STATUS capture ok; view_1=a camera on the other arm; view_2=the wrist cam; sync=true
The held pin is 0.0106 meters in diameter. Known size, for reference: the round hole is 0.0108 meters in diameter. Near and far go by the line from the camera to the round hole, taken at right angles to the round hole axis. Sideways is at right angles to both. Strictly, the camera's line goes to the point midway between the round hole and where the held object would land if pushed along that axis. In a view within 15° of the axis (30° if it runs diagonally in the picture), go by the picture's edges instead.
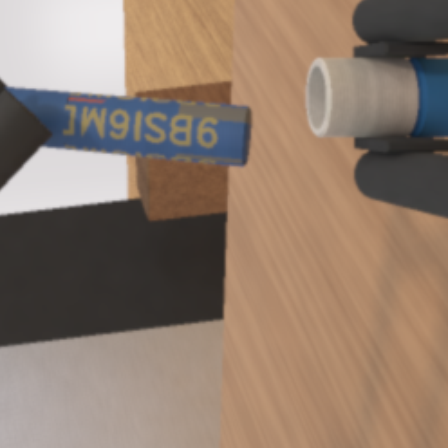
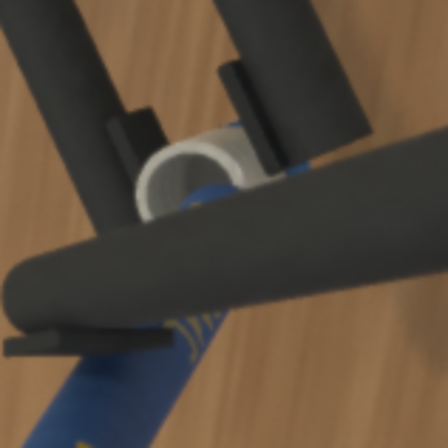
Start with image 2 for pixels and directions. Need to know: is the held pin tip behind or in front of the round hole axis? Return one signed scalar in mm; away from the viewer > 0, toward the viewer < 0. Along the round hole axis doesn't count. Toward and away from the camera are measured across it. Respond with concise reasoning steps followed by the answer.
Image 2: tip at x=226, y=221, round hole at x=189, y=195
Image 1: tip at x=248, y=136, round hole at x=316, y=97
Let g be the gap along the axis, d the offset away from image 2's camera, and s the offset downward in image 2
s ≈ 4.8 mm
In image 2 it looks -2.4 mm out along the axis: 0.37 g + 0.93 d - 0.02 s = -2.4
In image 1 it looks 11.3 mm out along the axis: 0.96 g + 0.01 d + 0.28 s = 11.3
Solving: g = 10.4 mm, d = -6.6 mm
Final answer: -6.6
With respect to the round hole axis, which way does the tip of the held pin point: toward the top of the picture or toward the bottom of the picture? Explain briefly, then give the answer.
Tip at x=226, y=221
30 mm back along its center line: x=145, y=351
If it were straight, that would be at x=125, y=269
The difference has a component of 84.6 px toward the bottom of the picture
At about 9.3 px/mm, that's 84.6 / 9.3 = 9.1 mm
Its rear end leans asin(9.1 / 30) = 18° that way, so its tip points toward the top of the picture
Final answer: up
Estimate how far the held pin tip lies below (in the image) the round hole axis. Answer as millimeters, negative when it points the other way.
+4.8
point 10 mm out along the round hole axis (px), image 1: x=257, y=97
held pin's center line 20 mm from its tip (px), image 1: x=134, y=126
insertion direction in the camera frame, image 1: [1.00, 0.00, -0.02]
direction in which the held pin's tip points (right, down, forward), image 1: [0.94, 0.07, -0.32]
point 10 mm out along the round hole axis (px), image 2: x=158, y=208
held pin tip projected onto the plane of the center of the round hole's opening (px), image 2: x=257, y=207
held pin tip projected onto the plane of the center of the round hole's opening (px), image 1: x=309, y=136
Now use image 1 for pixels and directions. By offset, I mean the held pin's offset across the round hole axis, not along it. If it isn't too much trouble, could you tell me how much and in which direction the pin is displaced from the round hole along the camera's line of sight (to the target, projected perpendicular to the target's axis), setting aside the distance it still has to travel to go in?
4.8 mm away from the camera
